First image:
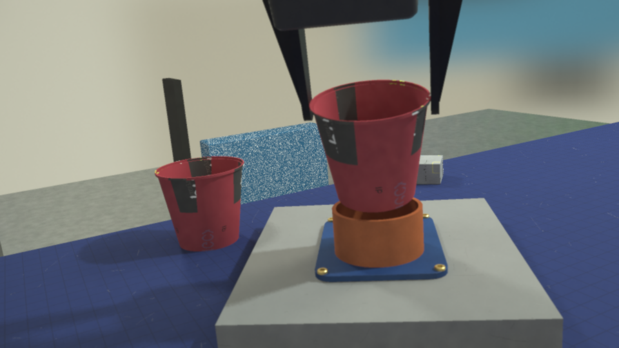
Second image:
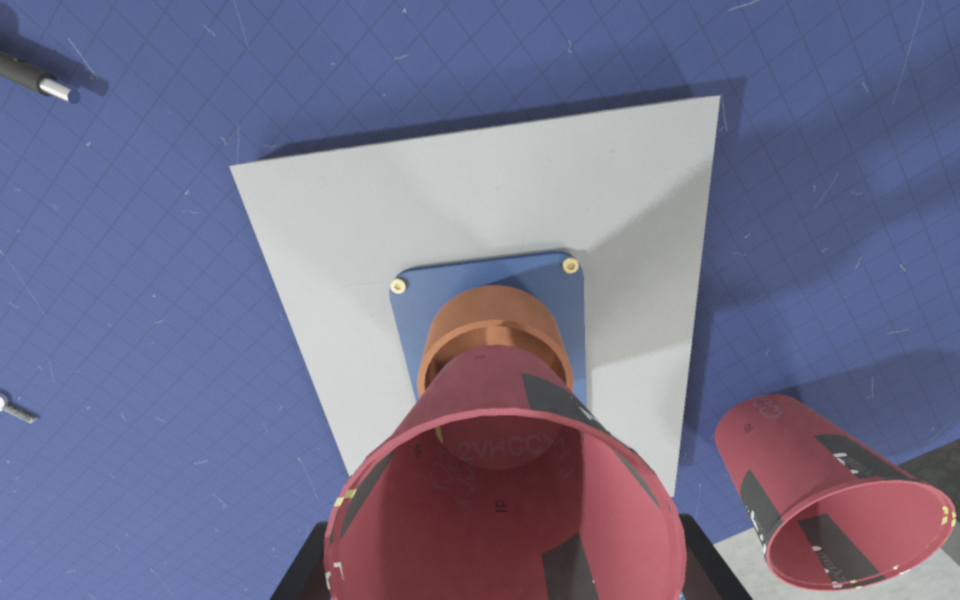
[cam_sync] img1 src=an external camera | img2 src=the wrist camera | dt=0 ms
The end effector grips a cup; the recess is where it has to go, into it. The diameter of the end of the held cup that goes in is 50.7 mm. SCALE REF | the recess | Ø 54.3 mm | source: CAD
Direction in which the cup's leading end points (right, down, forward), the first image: [0.12, 0.89, 0.44]
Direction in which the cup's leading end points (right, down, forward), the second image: [0.02, -0.23, 0.97]
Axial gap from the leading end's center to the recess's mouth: 8.4 mm
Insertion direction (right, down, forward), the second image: [0.01, -0.43, 0.90]
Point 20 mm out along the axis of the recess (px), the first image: (375, 177)
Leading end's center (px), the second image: (496, 409)
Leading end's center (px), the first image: (376, 192)
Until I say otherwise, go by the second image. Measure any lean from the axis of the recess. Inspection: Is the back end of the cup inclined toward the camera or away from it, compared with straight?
The back end is inclined 12.1° toward the camera.
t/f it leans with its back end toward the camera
true
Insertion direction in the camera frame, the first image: [0.08, 0.97, 0.25]
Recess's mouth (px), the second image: (495, 388)
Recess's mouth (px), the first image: (376, 206)
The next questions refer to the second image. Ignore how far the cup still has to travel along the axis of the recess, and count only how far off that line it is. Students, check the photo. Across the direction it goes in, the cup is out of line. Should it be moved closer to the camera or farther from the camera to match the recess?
Closer
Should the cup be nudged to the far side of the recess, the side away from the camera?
No
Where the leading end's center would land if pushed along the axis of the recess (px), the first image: (376, 204)
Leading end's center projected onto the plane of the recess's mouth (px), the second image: (496, 395)
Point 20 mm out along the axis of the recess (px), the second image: (496, 426)
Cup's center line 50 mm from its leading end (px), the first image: (371, 122)
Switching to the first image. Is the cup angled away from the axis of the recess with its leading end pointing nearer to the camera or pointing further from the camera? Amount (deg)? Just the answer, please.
Further, 12.1°
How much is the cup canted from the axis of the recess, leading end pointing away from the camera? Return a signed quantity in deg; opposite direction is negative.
12.1
